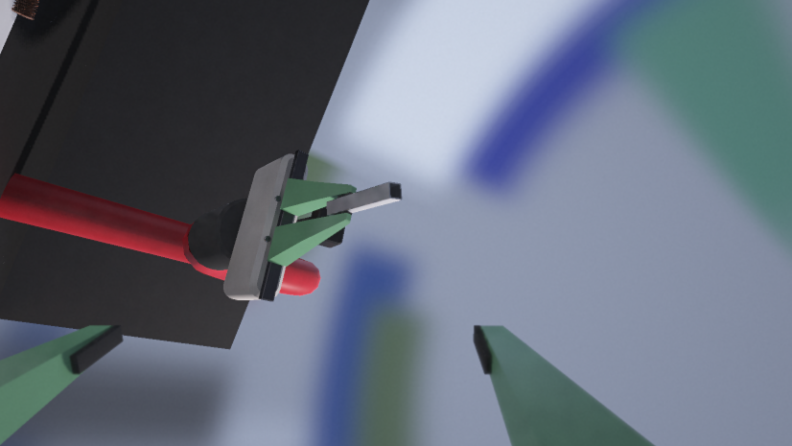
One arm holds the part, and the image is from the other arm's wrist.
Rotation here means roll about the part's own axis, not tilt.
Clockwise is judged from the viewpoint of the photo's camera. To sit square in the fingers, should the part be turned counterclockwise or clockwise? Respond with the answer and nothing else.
clockwise

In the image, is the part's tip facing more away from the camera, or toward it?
toward
